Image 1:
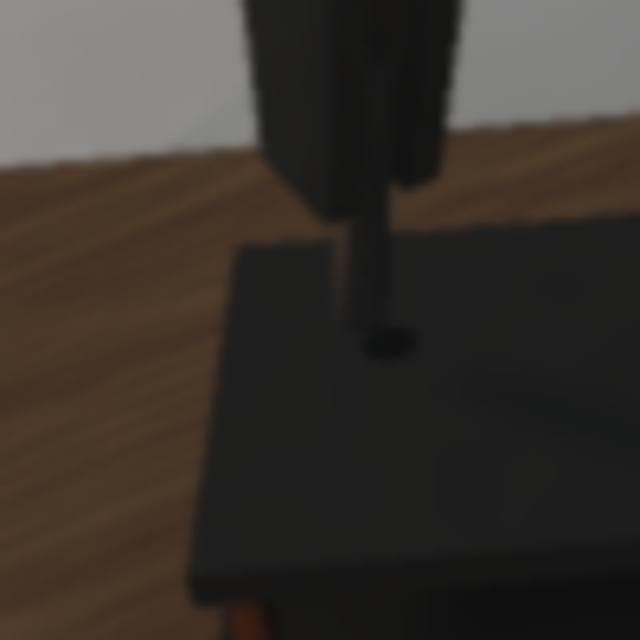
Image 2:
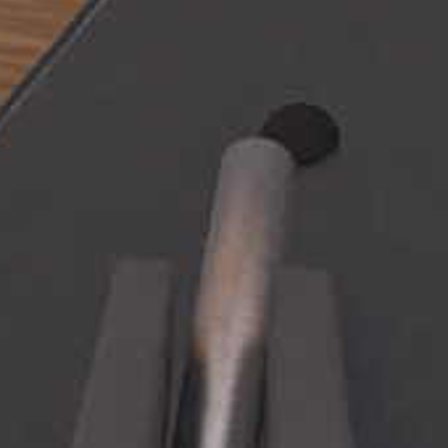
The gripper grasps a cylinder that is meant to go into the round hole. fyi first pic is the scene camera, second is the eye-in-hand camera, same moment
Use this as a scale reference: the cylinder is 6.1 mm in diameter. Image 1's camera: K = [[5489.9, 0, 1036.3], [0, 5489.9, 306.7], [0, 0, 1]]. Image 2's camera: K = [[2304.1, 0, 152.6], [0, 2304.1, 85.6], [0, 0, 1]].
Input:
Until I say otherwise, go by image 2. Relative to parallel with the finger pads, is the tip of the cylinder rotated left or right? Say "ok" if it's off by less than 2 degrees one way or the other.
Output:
Right
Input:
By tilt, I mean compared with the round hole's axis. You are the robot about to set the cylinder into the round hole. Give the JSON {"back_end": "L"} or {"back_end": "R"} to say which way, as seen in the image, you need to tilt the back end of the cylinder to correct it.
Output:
{"back_end": "R"}
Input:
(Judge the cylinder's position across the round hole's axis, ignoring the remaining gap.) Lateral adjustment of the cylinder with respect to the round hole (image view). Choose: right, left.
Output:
Right
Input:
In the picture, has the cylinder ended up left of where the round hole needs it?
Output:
Yes
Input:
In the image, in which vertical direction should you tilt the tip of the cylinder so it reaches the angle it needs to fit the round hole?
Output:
Down
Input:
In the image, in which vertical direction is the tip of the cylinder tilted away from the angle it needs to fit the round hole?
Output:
Up
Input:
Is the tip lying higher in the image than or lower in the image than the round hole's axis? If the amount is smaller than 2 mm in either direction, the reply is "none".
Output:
none
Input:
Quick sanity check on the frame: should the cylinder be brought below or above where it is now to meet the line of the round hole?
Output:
Above
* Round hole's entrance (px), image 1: (390, 343)
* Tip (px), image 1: (361, 312)
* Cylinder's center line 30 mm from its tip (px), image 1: (364, 147)
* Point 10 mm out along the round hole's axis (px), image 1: (378, 272)
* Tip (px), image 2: (258, 168)
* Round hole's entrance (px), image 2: (300, 142)
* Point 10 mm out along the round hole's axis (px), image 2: (300, 173)
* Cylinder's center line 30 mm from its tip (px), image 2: (220, 413)
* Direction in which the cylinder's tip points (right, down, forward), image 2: [0.13, -0.55, 0.83]
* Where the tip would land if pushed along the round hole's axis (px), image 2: (259, 149)
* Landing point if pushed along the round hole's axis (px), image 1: (369, 358)
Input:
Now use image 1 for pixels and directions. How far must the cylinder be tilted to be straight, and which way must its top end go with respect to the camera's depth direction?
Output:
20 degrees, top end away from the camera
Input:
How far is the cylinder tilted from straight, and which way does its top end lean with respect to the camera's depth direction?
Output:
20 degrees, top end toward the camera
